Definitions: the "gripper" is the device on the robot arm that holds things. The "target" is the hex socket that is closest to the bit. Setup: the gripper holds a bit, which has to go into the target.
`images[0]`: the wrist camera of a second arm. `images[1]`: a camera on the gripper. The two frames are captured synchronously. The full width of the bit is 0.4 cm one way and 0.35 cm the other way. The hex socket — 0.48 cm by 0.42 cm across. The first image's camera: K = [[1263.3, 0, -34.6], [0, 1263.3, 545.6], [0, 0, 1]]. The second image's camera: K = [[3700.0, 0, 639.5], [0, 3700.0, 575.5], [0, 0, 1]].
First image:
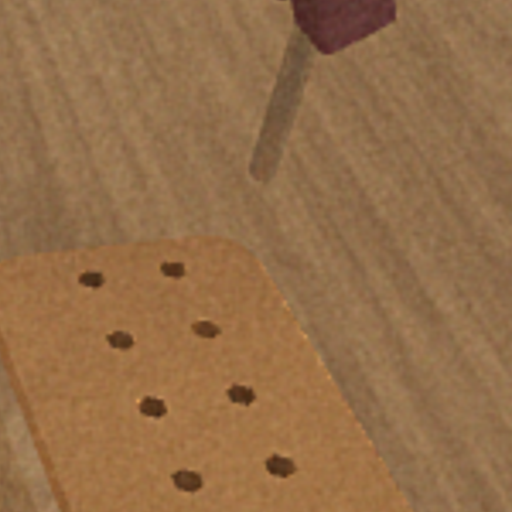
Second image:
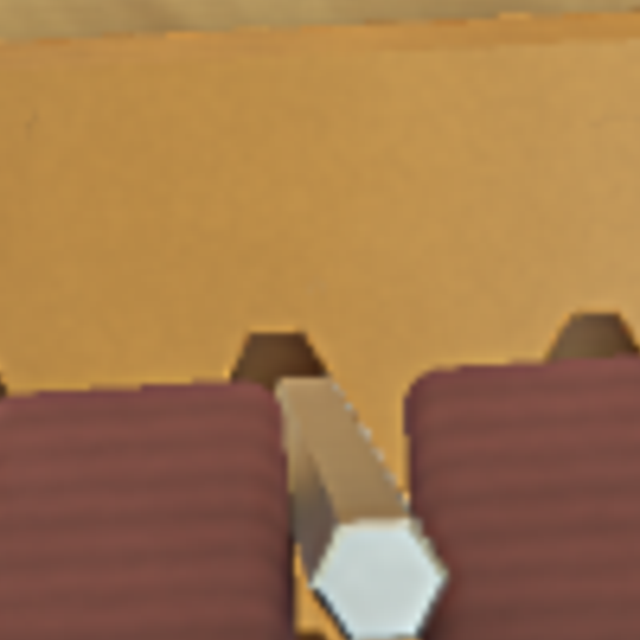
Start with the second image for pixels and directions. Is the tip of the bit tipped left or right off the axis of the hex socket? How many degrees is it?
2° left
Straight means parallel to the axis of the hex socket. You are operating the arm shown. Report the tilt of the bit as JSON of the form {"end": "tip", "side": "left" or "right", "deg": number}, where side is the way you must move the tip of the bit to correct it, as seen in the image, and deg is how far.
{"end": "tip", "side": "right", "deg": 2}
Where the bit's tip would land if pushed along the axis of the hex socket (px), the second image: (301, 344)
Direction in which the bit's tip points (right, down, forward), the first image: [-0.09, 0.61, 0.79]
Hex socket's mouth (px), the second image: (278, 376)
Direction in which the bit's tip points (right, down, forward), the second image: [-0.13, -0.14, 0.98]
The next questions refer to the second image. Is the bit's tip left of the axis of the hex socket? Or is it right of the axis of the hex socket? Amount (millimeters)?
1.1 mm right
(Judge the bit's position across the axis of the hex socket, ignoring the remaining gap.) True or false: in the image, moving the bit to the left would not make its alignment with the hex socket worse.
True
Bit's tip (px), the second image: (308, 419)
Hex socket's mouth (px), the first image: (206, 328)
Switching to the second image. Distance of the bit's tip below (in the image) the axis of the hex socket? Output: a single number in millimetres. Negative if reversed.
-1.5
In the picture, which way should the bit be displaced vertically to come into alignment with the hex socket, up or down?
Down
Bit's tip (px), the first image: (261, 175)
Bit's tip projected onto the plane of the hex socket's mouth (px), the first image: (217, 332)
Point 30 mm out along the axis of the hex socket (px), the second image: (282, 457)
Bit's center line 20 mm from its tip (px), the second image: (333, 476)
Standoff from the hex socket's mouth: 29.7 mm
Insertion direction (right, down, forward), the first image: [-0.06, 0.63, 0.77]
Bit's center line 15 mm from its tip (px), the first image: (291, 81)
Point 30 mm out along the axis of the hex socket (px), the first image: (249, 169)
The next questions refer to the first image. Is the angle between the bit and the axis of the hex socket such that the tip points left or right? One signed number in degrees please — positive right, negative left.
-2
